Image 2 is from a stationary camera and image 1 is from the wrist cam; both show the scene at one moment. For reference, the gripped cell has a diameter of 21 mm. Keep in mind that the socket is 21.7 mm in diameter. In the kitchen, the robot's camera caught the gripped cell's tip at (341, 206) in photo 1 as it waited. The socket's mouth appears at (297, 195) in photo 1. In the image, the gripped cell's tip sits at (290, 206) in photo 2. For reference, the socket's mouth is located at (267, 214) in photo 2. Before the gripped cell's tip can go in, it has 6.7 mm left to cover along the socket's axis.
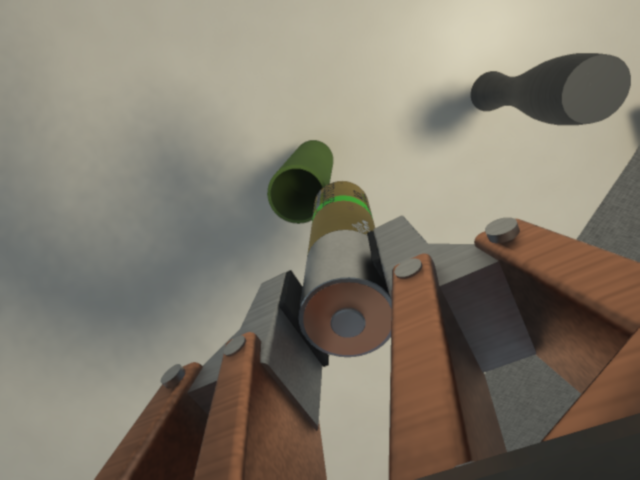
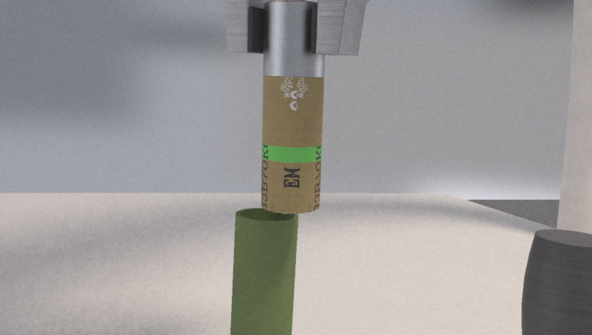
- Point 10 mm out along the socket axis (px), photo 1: (293, 202)
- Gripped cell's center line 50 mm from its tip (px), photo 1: (345, 272)
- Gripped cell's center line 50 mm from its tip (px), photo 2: (294, 64)
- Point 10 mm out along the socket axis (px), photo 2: (268, 188)
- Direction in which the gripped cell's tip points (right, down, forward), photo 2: [-0.03, 0.98, 0.18]
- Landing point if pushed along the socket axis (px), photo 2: (289, 224)
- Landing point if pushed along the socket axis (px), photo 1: (341, 202)
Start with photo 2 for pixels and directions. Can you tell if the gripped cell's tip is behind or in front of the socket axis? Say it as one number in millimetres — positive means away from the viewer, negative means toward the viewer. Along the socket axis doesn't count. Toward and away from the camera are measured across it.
-16
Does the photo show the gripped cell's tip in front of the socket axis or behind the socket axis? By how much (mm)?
In front, 16 mm
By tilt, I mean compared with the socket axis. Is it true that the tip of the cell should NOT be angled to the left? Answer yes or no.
no
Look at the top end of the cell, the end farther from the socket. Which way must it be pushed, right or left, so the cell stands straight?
Right
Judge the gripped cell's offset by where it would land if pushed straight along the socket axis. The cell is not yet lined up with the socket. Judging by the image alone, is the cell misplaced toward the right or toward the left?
Toward the right
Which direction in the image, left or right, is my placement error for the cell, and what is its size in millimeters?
Right, 8 mm
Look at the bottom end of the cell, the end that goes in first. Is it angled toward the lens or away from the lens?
away
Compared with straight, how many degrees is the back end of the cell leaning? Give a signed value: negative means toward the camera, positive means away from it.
-3°
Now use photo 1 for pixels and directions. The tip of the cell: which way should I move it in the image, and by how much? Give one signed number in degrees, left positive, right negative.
-2°
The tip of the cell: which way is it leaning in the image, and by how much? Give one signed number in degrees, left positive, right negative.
2°
